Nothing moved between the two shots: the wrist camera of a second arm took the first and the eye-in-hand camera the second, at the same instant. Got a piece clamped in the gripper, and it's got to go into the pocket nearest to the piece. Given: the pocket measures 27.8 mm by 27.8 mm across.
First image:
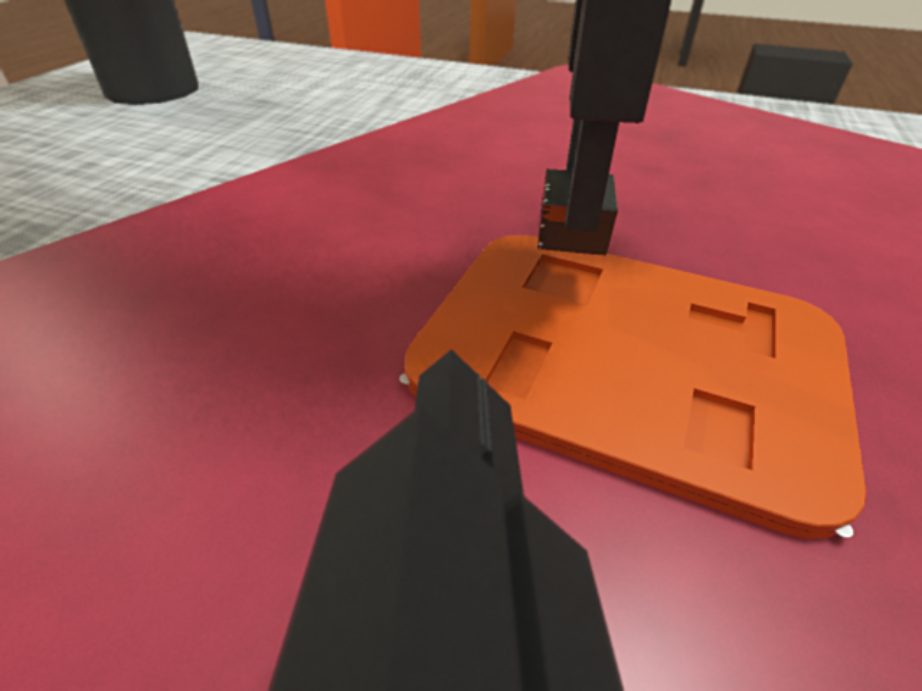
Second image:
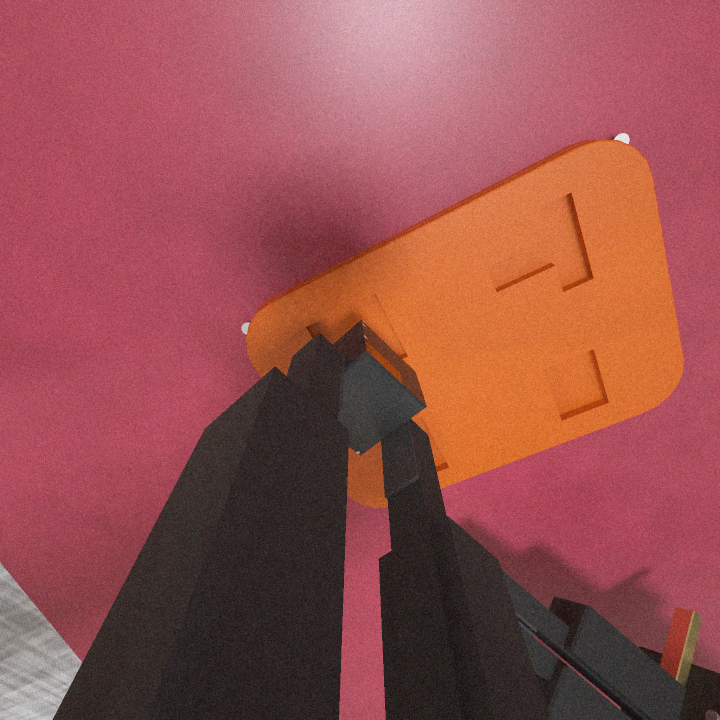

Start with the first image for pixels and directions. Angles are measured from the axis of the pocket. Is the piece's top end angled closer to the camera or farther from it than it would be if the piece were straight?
It's angled closer to the camera.
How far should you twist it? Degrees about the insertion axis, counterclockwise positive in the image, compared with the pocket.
-15.9
